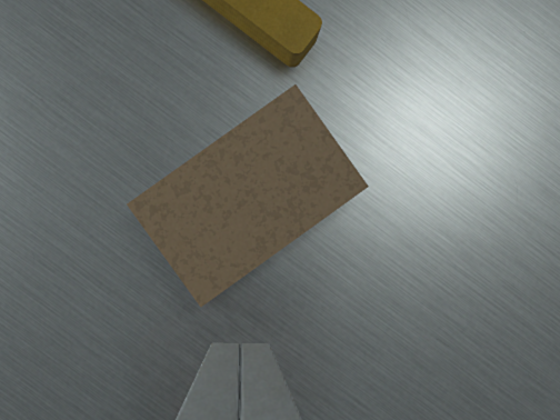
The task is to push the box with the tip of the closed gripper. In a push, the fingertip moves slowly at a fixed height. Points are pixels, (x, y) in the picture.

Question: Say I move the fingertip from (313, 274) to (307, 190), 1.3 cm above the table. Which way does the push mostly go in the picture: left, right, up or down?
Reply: up

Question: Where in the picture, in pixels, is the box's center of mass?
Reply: (248, 198)

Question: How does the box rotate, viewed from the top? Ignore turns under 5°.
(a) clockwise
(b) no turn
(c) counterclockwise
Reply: c
